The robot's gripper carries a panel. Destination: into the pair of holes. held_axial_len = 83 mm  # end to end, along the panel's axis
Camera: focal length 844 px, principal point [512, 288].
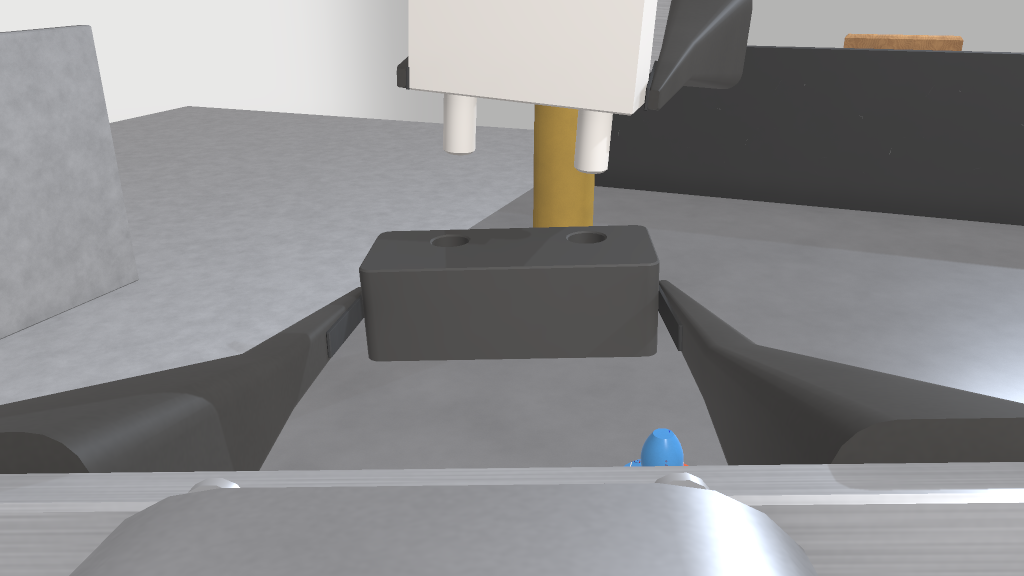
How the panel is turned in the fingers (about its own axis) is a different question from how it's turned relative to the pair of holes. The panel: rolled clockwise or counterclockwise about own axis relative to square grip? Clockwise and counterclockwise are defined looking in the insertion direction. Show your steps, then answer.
Across its tip, its midline runs from [444, 149] to [606, 172]
Square in the fingers, that would run from [441, 152] to [608, 169]
So it's rolled about 8° clockwise
So: clockwise
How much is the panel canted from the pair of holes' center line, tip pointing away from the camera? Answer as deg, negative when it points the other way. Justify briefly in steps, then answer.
Tip at [523, 160]
20 mm back along its center line: [528, 58]
If it were straight, that would be at [519, 58]
The difference has a component of 0.5 px closer to the camera
At about 0.59 px/mm, that's 0.5 / 0.59 = 0.8 mm
Its tail end leans asin(0.8 / 20) = 2° that way, so its tip points farther from the camera
So: 2
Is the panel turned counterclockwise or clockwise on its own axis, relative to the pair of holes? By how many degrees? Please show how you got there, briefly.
Across its tip, its midline runs from [444, 149] to [606, 172]
Matched to the pair of holes, that would run from [438, 155] to [608, 165]
So it's rolled about 17° clockwise
So: 17° clockwise
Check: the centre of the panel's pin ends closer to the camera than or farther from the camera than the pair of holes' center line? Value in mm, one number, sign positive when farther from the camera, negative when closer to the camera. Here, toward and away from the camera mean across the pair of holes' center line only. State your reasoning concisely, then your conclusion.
Tip at [523, 160], pair of holes at [518, 238]
Gap along the axis ≈ 15.4 mm
Pushed straight in, it lands at [525, 234]
Its miss has a component of 4.6 px farther from the camera
Scale that way ≈ 1.5 px/mm
Offset = 4.6 / 1.5 = 3.1 mm
So: 3.1
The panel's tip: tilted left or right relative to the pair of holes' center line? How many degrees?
5° left
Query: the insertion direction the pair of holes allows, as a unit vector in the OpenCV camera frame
[0.04, 0.93, 0.36]
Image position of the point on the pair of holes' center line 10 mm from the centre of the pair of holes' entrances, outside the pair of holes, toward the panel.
[516, 191]
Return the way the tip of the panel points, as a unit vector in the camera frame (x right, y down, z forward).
[-0.05, 0.92, 0.40]
